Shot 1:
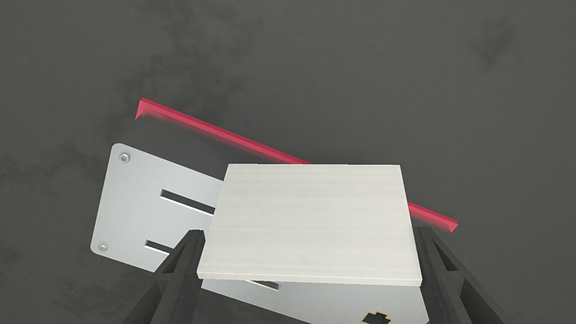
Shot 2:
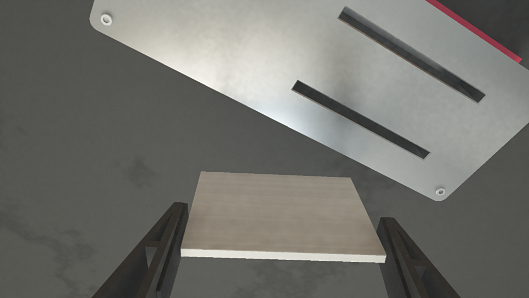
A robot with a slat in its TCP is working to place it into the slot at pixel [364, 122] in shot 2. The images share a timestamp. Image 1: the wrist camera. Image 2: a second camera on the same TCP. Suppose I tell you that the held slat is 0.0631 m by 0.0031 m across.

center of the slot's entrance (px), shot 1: [235, 219]
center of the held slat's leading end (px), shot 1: [312, 167]
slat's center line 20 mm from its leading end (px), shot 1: [310, 205]
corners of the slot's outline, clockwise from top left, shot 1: [162, 189], [307, 241], [303, 247], [160, 197]
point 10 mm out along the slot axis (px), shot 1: [231, 235]
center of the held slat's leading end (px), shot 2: [276, 177]
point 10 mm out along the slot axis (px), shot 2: [370, 136]
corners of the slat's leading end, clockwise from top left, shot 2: [201, 171], [350, 177], [349, 183], [201, 177]
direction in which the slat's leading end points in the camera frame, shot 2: [-0.02, -0.43, 0.90]
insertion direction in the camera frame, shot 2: [0.02, -0.56, 0.83]
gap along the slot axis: 3 mm
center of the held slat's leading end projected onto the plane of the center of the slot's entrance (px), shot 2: [276, 173]
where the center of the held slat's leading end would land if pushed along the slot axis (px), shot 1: [312, 163]
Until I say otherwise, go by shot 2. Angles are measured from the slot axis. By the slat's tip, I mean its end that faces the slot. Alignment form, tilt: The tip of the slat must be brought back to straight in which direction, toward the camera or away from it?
The tip must be brought back 8° toward the camera.
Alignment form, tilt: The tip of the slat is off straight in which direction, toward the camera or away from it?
The tip is off straight by 8° away from the camera.
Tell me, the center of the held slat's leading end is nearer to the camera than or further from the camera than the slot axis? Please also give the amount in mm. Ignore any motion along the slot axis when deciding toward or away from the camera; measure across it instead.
17 mm further
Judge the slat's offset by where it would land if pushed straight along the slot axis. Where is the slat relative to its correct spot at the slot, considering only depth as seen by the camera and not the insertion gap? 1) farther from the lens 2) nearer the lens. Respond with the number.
1
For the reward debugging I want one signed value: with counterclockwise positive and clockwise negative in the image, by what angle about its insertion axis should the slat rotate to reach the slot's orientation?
-26°
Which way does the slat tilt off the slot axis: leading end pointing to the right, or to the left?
left
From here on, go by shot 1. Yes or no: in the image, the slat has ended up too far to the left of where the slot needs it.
No
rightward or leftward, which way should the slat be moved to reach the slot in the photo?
leftward
